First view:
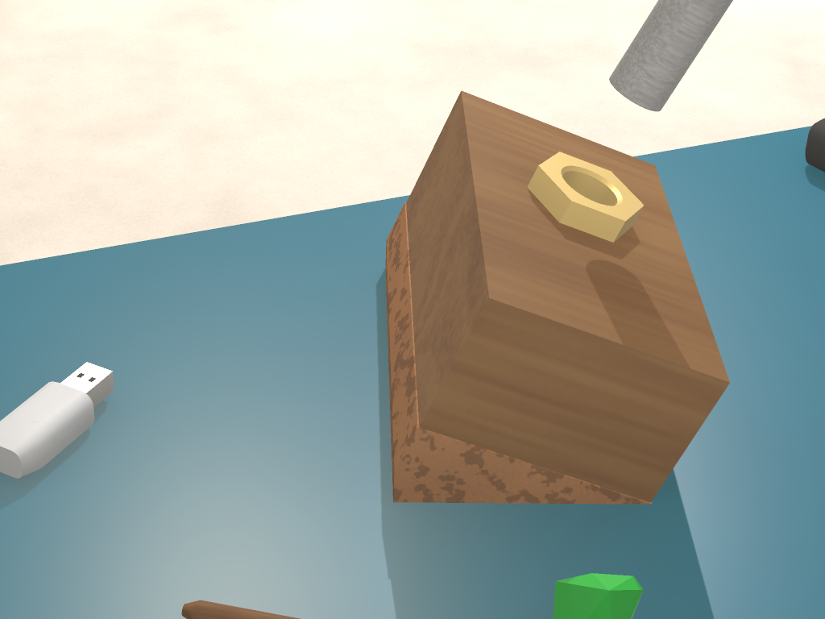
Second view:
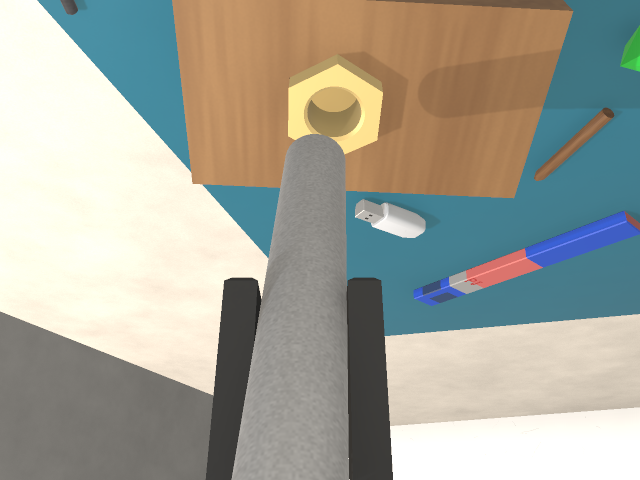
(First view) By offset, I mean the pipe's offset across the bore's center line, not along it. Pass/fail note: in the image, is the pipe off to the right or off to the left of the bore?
Off to the left

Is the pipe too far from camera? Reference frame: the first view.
Yes

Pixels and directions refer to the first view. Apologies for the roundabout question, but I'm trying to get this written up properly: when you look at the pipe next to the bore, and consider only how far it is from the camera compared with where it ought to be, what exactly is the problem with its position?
It's too far from the camera

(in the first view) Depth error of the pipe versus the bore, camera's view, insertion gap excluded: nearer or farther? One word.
farther

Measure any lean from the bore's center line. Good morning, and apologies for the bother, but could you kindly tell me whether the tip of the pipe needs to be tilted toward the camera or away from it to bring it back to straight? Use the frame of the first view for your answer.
Away

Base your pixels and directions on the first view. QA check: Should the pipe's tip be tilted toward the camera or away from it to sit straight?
The tip should be tilted 3° away from the camera.

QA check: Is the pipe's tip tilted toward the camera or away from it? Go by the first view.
The tip is tilted 3° toward the camera.

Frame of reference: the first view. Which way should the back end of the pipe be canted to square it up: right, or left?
It should be canted left.

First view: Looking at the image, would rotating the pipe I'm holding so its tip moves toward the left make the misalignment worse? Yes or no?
Yes
